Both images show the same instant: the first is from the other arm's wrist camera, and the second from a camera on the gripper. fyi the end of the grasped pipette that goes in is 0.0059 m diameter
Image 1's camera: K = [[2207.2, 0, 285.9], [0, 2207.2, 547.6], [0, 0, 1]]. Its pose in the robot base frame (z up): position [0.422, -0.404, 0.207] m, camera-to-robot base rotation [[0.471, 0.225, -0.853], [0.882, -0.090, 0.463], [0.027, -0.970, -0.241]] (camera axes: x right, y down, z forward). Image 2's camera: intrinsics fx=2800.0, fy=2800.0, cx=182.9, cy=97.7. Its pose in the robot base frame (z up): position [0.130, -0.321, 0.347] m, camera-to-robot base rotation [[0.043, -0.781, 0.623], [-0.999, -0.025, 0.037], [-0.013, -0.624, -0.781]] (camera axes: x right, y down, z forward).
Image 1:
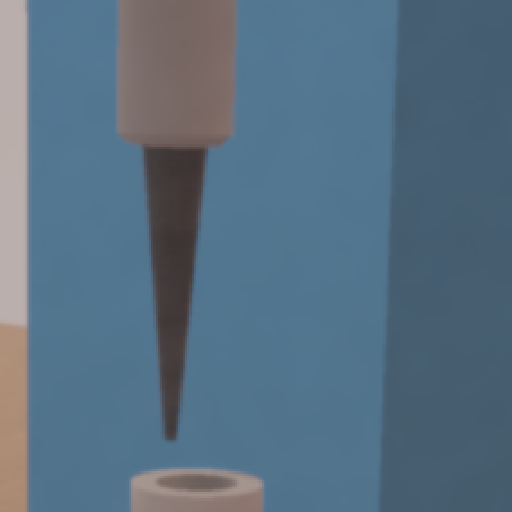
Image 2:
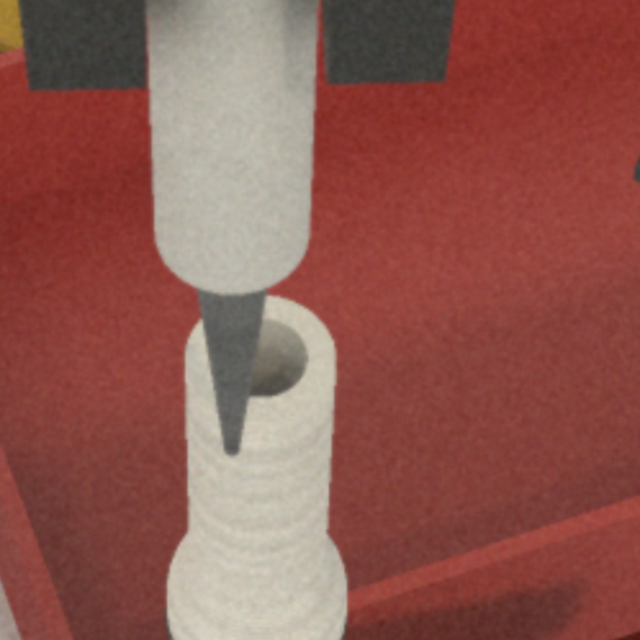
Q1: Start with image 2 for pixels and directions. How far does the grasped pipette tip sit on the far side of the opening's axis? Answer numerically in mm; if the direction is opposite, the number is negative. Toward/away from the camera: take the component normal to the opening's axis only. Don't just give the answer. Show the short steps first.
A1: Image 2: tip at (231, 449), opening at (260, 357)
Image 1: tip at (170, 439), opening at (196, 482)
Let g be the gap along the axis, d the offset away from image 2's camera, and s the offset to the right in image 2
s ≈ -2.1 mm
In image 2 it looks -6.9 mm out along the axis: 0.55 g + 0.84 d + 0.01 s = -6.9
In image 1 it looks 3.9 mm out along the axis: 0.98 g - 0.19 d - 0.1 s = 3.9
Solving: g = 1.9 mm, d = -9.5 mm
So: -9.5
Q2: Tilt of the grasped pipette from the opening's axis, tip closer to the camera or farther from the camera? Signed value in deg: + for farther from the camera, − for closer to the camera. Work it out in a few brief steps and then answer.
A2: If it were straight, the grasped pipette would be seen about 31° from end-on
It's seen about 31° from end-on
Its back end leans 31 - 31 = 0°
So: 0
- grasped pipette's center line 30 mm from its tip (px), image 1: (175, 109)
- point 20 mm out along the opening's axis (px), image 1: (200, 256)
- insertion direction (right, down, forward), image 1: [-0.03, 0.97, 0.24]
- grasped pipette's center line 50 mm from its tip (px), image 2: (232, 18)
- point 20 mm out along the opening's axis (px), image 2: (262, 204)
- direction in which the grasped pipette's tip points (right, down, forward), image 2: [0.01, 0.62, 0.78]
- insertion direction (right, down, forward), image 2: [0.01, 0.62, 0.78]
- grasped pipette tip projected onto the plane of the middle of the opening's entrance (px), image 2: (231, 463)
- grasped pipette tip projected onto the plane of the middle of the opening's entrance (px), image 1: (170, 460)
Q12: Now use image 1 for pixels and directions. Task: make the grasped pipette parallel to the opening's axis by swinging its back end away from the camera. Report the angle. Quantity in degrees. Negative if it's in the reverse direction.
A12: 0
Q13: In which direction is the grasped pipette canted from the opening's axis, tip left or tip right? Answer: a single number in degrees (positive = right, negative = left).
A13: 0
